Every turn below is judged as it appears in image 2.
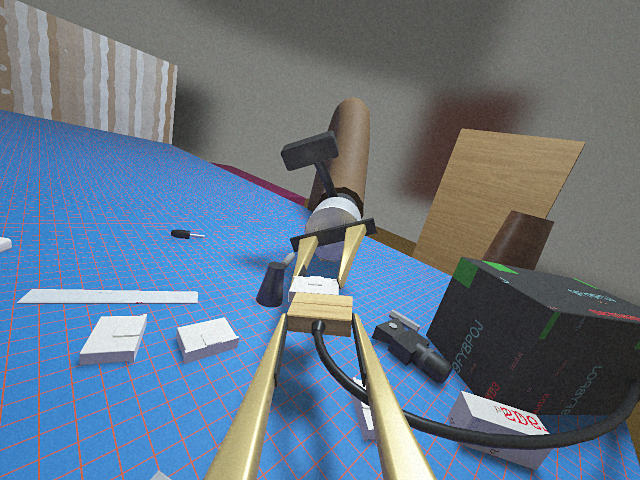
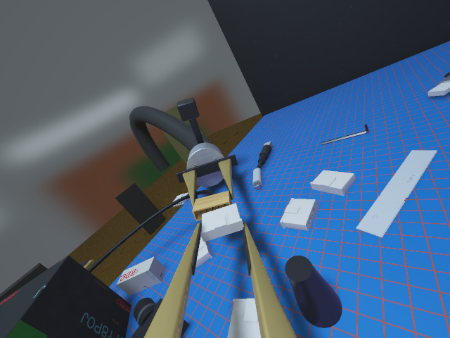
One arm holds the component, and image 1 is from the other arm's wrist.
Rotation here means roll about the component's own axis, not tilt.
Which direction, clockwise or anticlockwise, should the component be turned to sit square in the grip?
clockwise
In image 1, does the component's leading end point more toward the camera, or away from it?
toward
